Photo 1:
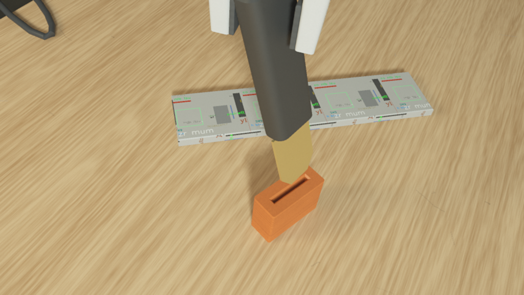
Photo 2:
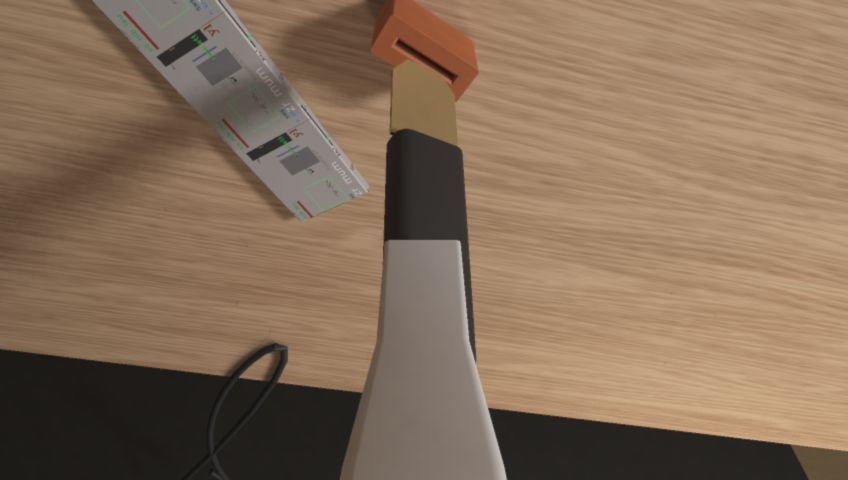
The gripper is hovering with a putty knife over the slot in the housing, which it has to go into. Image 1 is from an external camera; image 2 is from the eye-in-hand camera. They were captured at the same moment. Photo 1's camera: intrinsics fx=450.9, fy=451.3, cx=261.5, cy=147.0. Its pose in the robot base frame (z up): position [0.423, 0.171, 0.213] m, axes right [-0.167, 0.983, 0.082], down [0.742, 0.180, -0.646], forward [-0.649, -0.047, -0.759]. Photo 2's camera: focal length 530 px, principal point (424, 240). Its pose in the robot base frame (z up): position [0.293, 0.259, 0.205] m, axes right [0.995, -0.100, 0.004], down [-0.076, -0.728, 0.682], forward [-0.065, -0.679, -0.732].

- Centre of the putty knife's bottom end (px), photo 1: (299, 176)
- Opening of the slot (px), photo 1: (290, 188)
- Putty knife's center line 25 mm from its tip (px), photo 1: (292, 141)
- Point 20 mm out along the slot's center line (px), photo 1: (295, 164)
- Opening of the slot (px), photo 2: (425, 61)
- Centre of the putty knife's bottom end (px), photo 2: (423, 67)
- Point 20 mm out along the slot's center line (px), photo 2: (425, 88)
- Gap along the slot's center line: 10.6 mm
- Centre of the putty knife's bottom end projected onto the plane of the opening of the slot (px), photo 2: (423, 53)
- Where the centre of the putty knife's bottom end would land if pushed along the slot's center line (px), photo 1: (296, 188)
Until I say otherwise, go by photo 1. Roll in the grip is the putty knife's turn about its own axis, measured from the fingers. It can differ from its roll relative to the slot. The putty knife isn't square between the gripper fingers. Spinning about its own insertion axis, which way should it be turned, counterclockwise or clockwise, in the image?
counterclockwise
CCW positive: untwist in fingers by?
+29°
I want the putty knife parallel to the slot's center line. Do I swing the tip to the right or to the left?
Left
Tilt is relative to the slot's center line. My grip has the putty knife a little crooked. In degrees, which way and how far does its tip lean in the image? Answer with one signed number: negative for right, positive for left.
-15°
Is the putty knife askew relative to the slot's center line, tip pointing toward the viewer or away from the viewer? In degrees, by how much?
0°
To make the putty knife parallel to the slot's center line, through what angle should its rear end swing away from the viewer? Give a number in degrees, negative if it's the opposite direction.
0
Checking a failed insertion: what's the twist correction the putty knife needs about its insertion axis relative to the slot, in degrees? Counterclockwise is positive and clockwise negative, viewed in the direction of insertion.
-5°
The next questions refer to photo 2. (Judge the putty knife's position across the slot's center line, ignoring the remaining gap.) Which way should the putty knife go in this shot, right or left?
It should go right.
